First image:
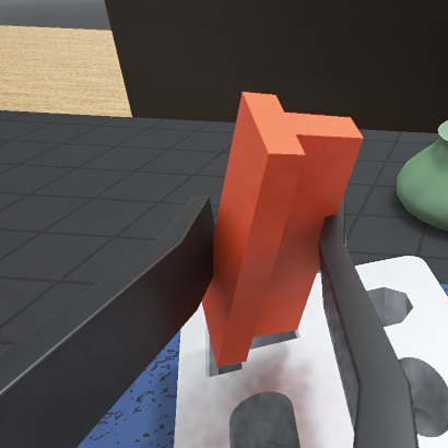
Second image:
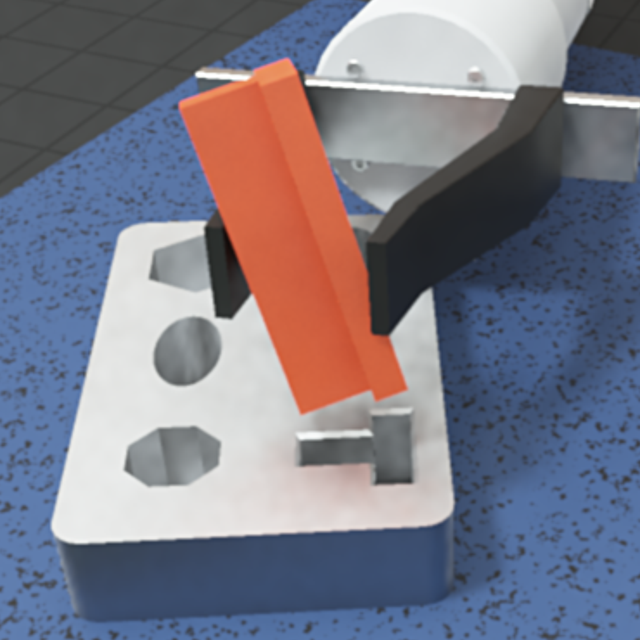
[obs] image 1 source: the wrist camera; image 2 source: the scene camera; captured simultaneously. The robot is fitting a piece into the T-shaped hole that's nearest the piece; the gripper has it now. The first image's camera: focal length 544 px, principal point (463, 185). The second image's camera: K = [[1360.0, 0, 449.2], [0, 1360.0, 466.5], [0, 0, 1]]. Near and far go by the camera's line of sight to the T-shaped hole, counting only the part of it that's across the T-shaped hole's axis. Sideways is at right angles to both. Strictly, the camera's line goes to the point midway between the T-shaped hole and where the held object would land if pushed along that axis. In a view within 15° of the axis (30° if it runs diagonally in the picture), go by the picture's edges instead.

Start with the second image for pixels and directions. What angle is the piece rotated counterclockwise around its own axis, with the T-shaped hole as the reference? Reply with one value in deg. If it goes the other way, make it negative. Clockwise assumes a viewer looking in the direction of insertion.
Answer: +9
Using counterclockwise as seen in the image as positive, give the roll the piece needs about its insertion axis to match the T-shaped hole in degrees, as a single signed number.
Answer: -9
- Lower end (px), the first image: (252, 324)
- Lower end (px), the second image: (349, 390)
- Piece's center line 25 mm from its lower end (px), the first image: (268, 266)
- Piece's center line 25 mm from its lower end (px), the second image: (313, 293)
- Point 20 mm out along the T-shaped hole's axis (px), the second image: (351, 378)
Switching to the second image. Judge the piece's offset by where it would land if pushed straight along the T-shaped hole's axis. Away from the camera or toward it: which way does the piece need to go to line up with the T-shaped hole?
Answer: toward
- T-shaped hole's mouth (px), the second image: (355, 447)
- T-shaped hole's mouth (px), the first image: (252, 336)
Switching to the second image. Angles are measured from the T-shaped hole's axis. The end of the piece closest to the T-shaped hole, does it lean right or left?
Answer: It leans right.
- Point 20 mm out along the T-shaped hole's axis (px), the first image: (244, 285)
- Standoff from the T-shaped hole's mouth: 1.07 cm
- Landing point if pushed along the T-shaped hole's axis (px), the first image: (257, 351)
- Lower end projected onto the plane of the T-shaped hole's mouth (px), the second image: (352, 426)
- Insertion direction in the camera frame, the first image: [-0.03, 0.90, 0.43]
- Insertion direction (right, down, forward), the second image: [0.01, 0.77, 0.64]
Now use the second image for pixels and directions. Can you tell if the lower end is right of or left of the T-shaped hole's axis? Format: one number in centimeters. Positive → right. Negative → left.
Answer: -0.06
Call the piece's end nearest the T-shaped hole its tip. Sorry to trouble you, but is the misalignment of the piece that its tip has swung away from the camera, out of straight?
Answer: No
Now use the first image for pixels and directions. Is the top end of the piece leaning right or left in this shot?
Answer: Right.
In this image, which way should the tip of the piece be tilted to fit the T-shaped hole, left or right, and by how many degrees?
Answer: Right, 15 degrees
